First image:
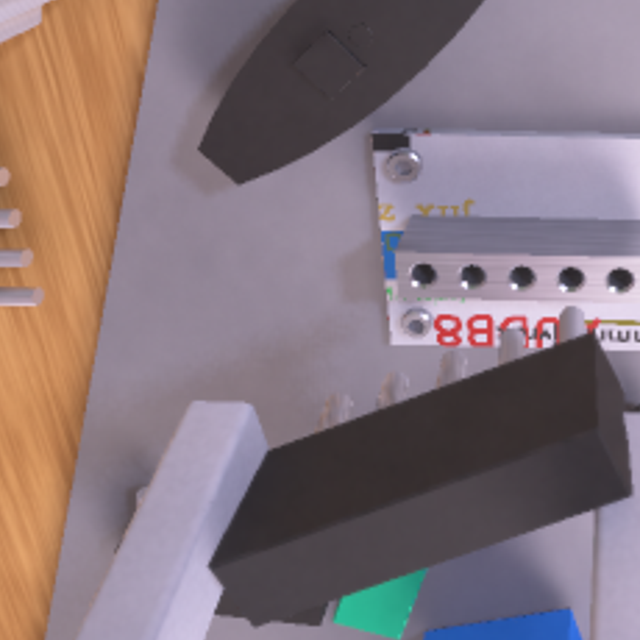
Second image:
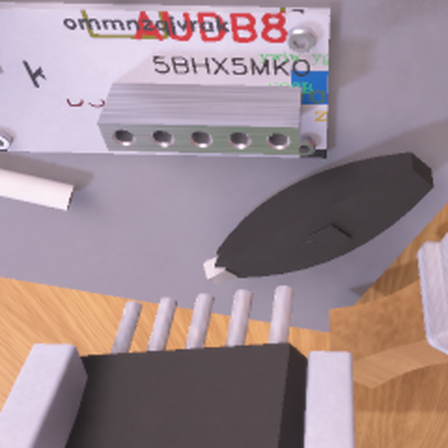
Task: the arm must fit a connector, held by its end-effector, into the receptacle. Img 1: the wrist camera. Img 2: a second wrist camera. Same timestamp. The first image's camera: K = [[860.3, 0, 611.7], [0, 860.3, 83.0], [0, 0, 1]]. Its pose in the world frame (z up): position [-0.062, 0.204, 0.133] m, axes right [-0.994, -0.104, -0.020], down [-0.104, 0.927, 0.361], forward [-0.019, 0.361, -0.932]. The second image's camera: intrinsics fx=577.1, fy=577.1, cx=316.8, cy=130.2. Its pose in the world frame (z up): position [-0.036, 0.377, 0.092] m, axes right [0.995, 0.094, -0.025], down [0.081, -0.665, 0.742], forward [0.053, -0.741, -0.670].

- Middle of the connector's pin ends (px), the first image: x=454, y=360
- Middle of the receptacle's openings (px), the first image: x=521, y=278
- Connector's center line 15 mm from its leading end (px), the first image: x=436, y=447
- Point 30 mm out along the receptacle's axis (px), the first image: x=494, y=410
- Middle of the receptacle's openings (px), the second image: x=200, y=139
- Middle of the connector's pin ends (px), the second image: x=205, y=297
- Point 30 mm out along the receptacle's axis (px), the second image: x=172, y=270
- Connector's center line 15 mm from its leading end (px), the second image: x=186, y=383
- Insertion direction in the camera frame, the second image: [0.02, -0.74, 0.67]
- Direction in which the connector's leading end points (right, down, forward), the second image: [0.09, -0.76, 0.64]
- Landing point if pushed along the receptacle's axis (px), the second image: x=227, y=165
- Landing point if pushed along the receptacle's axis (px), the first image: x=491, y=232
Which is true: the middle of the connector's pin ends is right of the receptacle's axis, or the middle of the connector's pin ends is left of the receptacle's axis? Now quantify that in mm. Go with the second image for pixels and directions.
6.5 mm right
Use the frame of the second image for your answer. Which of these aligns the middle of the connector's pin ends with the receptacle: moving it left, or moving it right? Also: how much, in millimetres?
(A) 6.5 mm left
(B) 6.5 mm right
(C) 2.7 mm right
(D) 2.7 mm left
A
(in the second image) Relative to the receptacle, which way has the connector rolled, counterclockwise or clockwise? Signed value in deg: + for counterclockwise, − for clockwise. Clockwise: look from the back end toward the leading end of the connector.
22.7
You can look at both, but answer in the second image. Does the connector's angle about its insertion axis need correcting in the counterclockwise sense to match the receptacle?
No.
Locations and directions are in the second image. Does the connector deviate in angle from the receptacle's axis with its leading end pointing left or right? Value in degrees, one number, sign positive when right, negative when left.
3.1
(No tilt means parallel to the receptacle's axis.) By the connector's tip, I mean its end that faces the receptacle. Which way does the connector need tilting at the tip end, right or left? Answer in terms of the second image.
Left
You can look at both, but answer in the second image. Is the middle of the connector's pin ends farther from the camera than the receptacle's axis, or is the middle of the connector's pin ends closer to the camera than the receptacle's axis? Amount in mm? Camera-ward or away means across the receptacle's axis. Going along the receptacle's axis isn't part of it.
7.0 mm farther
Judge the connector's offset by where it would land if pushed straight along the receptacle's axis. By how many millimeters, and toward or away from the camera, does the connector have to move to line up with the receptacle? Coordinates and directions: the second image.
7.0 mm toward the camera.
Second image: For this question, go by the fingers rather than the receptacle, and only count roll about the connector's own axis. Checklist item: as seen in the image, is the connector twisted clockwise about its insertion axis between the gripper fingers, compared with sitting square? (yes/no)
No
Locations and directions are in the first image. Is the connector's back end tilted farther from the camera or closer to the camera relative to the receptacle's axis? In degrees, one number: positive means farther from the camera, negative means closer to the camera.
-2.7
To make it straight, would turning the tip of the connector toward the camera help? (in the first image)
Yes
